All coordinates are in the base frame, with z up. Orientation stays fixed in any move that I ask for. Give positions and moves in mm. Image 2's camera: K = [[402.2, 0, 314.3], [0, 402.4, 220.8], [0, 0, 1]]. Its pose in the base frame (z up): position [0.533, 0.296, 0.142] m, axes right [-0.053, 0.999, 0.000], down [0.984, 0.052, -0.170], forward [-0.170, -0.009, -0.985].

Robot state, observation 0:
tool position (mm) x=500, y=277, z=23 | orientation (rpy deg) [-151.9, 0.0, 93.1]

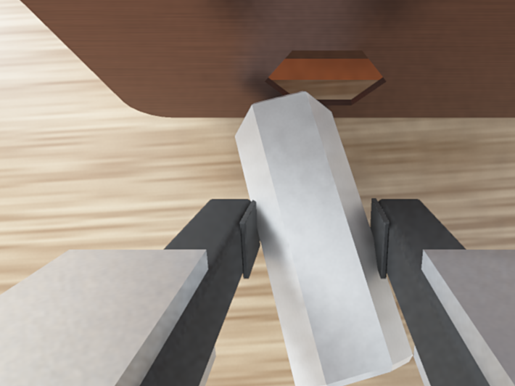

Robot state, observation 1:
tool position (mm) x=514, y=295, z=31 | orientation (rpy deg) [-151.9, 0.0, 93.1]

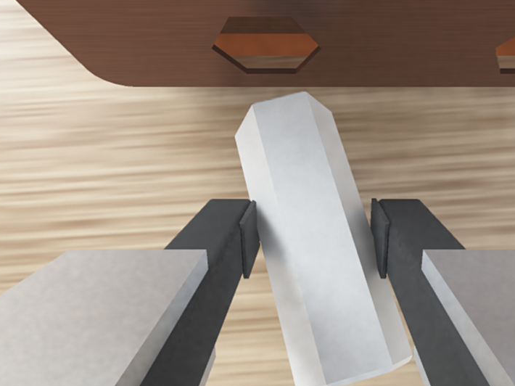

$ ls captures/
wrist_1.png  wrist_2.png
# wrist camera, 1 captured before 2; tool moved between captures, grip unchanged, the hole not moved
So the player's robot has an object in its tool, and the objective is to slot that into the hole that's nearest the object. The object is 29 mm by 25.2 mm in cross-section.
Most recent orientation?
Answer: [-151.9, 0.0, 93.1]
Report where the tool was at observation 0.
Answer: x=500, y=277, z=23
